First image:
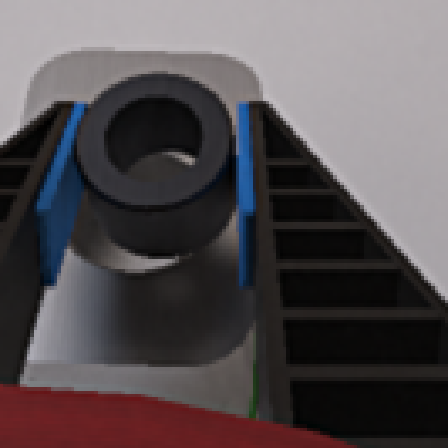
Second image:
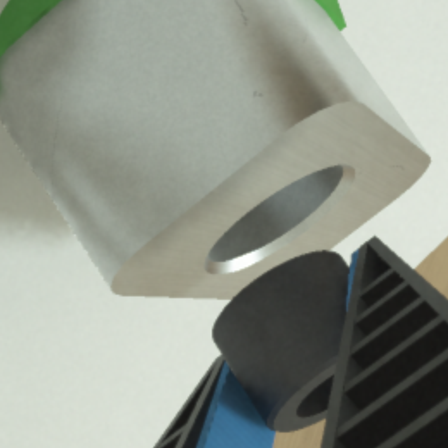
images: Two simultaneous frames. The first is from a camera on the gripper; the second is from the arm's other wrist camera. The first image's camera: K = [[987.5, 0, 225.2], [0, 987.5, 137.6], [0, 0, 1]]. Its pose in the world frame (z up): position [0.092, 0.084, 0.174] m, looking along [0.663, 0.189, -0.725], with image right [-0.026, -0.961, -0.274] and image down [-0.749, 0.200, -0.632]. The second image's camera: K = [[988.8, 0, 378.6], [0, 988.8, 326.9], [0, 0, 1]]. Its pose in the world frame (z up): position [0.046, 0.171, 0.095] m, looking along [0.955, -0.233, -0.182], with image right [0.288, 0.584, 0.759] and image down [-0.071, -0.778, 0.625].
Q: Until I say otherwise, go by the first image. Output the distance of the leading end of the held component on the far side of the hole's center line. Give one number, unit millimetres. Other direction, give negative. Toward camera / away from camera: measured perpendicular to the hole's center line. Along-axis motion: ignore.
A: -7.3

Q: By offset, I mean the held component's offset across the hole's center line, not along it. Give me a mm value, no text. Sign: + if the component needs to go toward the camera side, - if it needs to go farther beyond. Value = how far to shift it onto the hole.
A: -7.3

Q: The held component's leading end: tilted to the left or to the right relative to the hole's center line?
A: right

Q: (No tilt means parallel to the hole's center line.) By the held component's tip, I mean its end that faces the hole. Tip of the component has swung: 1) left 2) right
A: 2

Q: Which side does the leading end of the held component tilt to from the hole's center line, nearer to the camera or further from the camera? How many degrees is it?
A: further, 10°

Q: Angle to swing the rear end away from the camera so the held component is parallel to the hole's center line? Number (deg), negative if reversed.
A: +10
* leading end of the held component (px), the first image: (165, 191)
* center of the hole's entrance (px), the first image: (137, 202)
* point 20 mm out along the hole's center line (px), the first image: (128, 131)
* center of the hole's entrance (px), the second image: (281, 221)
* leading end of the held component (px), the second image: (279, 300)
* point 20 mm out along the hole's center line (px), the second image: (347, 317)
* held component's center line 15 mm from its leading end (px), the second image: (328, 373)
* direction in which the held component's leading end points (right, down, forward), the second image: [-0.55, -0.78, 0.31]
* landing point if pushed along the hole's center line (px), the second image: (238, 240)
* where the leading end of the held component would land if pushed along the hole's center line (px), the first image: (168, 232)
